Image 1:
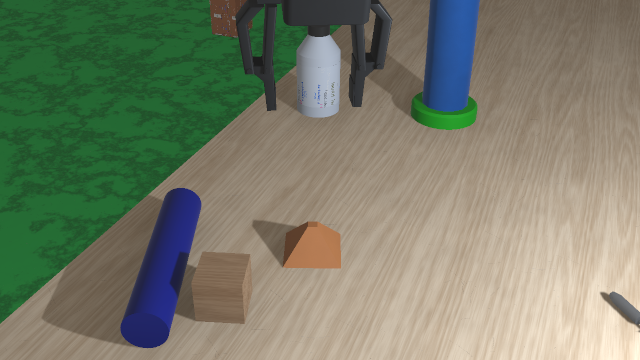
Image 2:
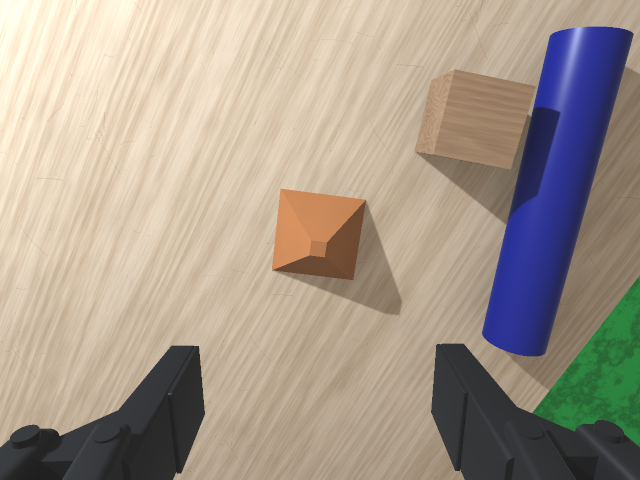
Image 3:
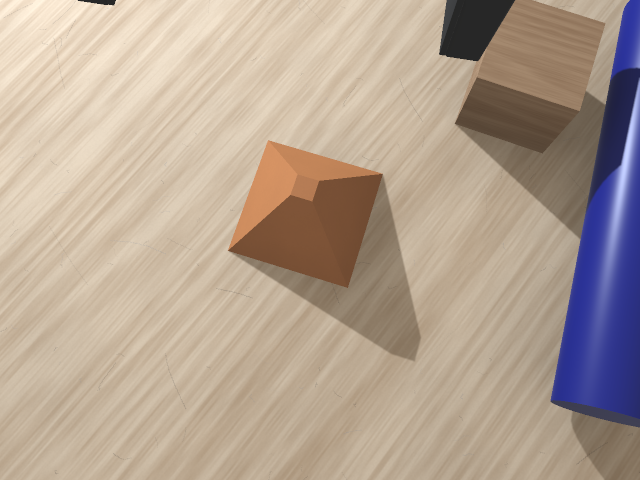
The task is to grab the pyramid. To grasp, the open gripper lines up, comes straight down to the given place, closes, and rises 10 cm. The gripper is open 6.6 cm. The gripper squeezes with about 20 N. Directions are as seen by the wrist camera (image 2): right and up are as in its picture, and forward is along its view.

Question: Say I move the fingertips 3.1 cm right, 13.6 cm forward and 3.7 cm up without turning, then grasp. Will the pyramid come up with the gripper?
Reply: No

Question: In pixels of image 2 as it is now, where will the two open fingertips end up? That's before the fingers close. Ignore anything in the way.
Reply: (316, 245) and (422, 244)
